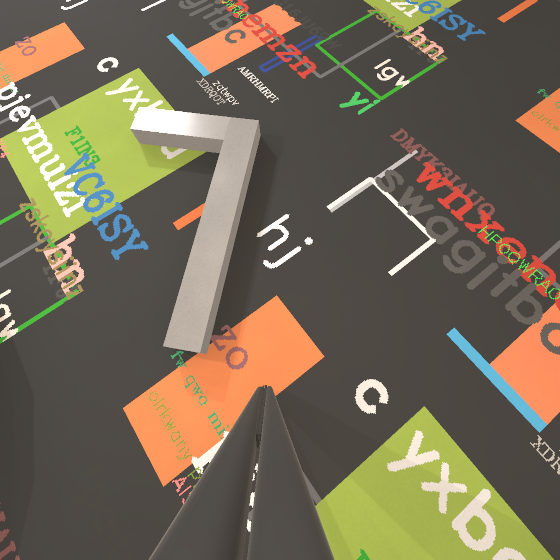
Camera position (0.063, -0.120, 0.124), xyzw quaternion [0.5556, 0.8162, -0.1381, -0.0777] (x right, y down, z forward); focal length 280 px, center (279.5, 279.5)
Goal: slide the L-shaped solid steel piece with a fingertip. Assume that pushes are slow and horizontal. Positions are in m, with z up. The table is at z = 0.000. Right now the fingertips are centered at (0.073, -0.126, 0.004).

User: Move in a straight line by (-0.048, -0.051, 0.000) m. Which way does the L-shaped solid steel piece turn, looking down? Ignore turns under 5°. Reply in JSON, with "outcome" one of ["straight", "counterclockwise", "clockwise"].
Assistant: {"outcome": "clockwise"}

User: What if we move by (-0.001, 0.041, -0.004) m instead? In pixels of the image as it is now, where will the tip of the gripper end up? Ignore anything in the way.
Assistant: (362, 428)

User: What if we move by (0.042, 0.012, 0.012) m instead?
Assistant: (244, 543)
